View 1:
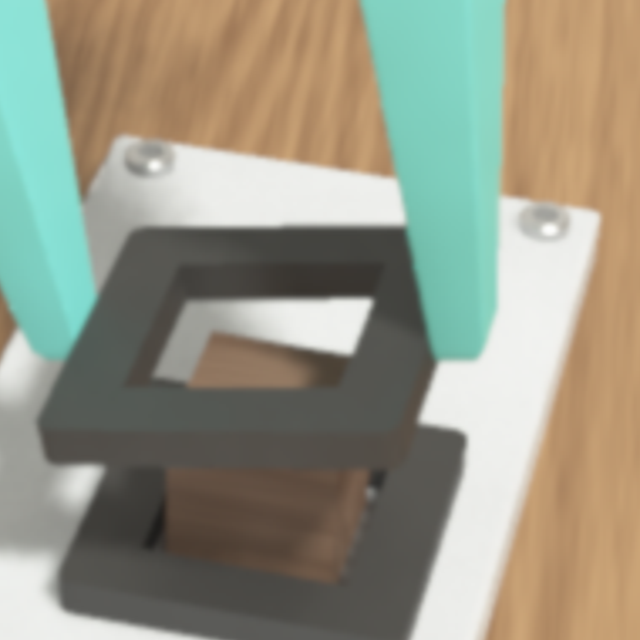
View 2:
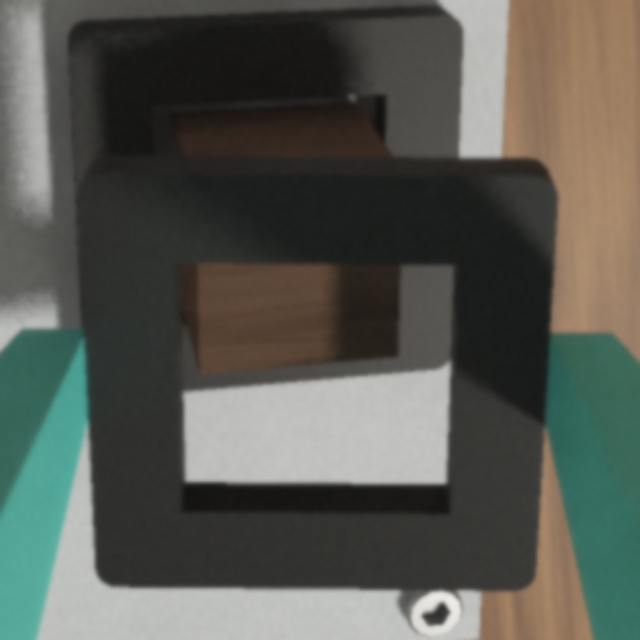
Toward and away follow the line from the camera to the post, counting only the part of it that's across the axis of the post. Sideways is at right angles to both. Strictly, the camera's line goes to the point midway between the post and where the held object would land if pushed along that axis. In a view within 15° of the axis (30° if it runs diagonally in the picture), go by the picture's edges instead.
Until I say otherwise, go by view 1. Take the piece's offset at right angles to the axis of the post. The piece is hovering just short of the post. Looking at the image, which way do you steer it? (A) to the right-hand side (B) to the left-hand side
A

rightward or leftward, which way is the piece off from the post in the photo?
leftward

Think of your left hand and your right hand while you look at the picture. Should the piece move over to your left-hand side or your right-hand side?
It should move over to the right-hand side.

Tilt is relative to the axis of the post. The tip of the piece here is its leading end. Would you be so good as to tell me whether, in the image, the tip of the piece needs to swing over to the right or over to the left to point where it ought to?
It needs to swing 11.2° over to the left.

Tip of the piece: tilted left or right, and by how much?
Right by 11.2°

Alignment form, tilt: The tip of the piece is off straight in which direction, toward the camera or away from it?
The tip is off straight by 2.5° toward the camera.

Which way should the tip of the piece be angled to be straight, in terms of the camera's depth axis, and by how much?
Away from the camera, 2.5°

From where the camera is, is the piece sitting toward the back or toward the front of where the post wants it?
front
